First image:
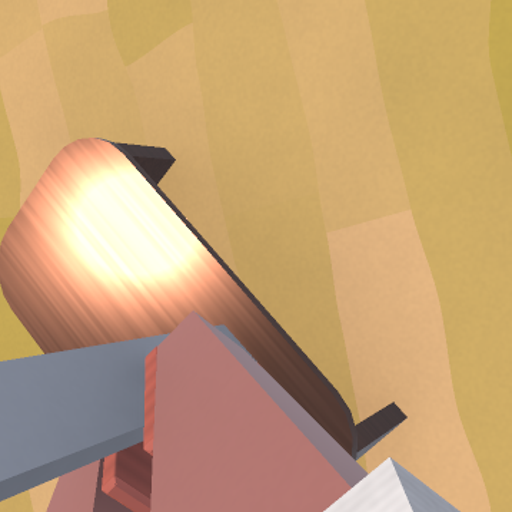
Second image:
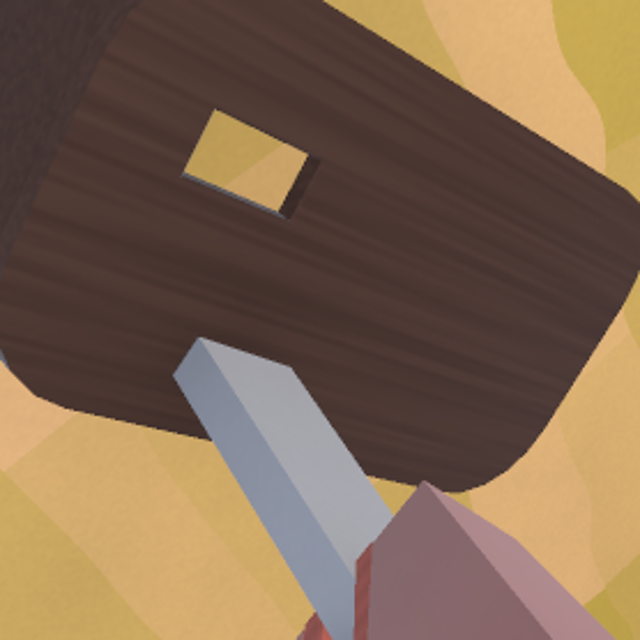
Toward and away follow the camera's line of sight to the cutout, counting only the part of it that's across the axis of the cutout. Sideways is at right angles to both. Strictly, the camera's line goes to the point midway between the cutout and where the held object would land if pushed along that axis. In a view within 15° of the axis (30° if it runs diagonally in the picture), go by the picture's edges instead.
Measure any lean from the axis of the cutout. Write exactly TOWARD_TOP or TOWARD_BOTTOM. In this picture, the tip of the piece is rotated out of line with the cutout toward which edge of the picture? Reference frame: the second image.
TOWARD_TOP

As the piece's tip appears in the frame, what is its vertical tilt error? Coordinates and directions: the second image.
Tip tilted up

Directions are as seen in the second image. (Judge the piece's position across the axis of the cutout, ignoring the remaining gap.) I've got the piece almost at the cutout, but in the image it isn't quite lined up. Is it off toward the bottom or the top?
bottom

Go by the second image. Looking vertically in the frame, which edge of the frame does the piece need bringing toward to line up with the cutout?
The top edge

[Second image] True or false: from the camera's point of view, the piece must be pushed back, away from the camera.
False
